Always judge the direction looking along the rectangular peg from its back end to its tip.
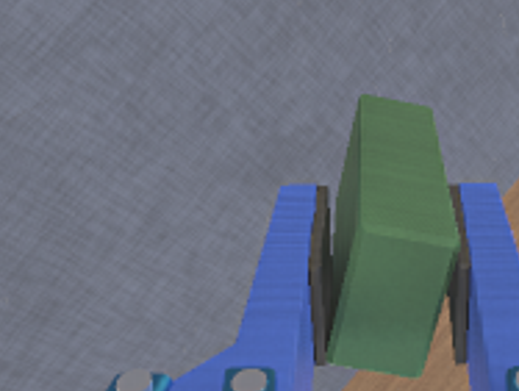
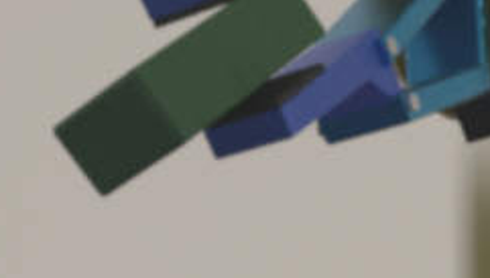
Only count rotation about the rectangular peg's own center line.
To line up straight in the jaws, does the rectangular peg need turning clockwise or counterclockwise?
Counterclockwise
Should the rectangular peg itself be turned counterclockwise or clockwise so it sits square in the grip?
Counterclockwise
